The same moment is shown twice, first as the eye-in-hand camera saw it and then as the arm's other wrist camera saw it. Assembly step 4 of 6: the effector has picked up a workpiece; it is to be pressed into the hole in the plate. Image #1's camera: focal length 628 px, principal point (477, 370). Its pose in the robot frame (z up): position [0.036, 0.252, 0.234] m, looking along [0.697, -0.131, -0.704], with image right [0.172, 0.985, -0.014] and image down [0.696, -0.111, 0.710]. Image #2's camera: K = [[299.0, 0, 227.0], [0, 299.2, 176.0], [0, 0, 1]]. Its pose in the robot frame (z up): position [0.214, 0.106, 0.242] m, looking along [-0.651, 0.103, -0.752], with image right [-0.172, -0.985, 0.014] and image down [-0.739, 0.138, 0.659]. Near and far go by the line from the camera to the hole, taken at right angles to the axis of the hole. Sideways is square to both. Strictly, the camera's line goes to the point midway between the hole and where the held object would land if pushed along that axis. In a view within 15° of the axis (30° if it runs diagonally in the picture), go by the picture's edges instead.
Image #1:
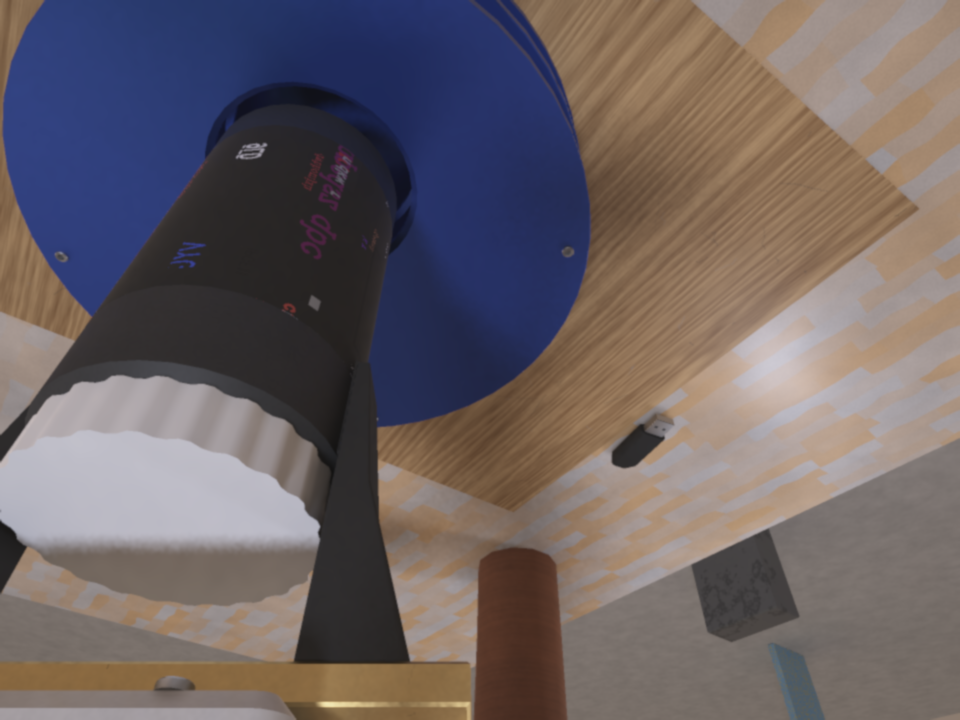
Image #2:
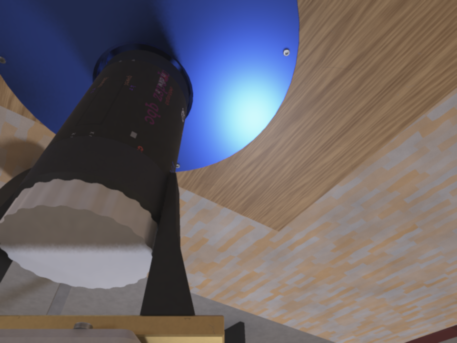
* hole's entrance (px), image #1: (313, 189)
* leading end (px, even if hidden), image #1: (307, 193)
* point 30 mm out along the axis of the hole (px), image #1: (293, 239)
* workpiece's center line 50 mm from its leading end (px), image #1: (270, 281)
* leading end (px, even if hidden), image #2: (146, 92)
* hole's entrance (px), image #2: (143, 92)
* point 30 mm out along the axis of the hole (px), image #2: (134, 114)
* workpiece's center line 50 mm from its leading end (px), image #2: (128, 134)
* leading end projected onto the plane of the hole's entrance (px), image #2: (146, 91)
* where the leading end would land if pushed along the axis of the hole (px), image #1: (307, 191)
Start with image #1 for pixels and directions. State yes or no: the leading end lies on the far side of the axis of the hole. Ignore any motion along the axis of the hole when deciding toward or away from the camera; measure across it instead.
yes
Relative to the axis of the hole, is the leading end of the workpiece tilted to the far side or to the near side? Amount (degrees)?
far side, 2°
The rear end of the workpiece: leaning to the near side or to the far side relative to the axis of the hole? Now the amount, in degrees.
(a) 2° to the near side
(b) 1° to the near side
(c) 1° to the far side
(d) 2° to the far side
a
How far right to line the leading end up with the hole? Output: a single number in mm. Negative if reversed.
1.3
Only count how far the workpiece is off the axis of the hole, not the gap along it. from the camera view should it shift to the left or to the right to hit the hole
to the right
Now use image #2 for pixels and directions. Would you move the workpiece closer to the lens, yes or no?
No
